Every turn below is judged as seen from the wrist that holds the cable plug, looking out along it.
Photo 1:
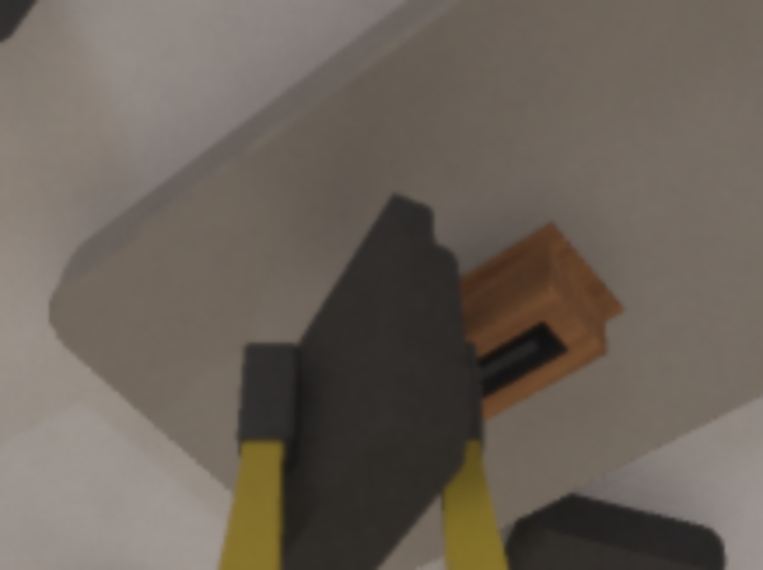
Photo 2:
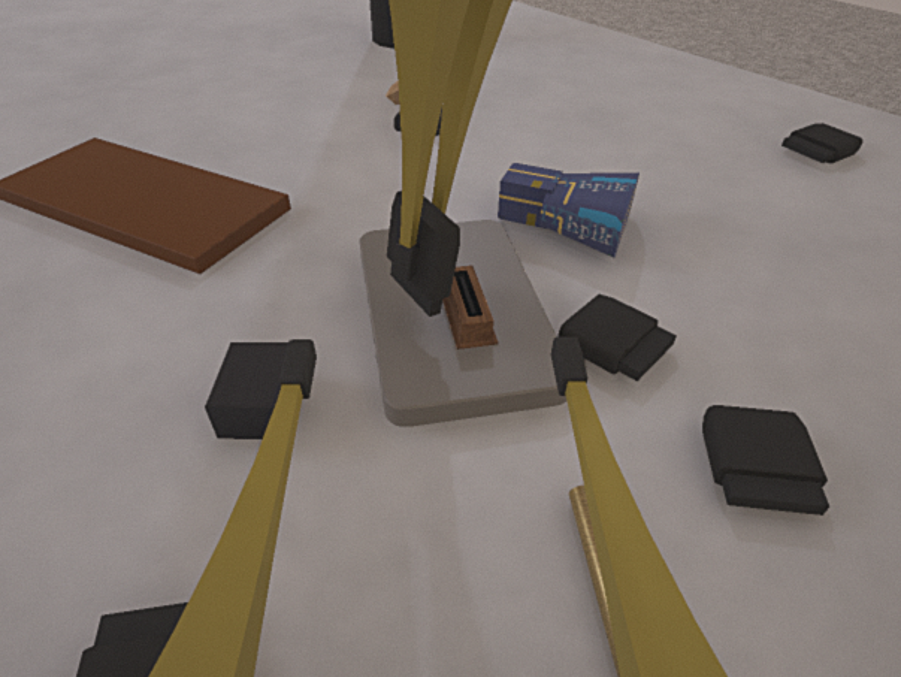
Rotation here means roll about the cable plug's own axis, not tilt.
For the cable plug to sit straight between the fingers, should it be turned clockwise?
No
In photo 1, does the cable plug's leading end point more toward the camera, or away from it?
Away
